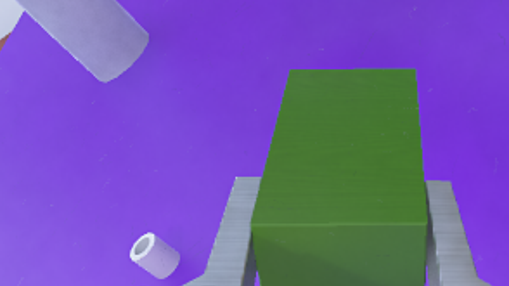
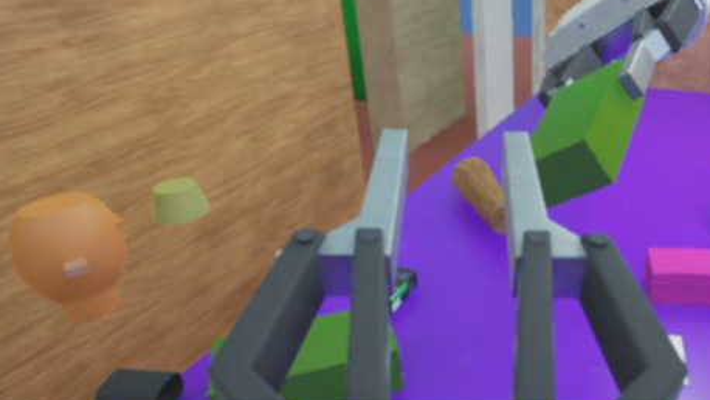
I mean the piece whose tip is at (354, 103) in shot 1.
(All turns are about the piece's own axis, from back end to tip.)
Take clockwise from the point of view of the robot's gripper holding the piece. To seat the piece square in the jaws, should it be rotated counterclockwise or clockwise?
clockwise
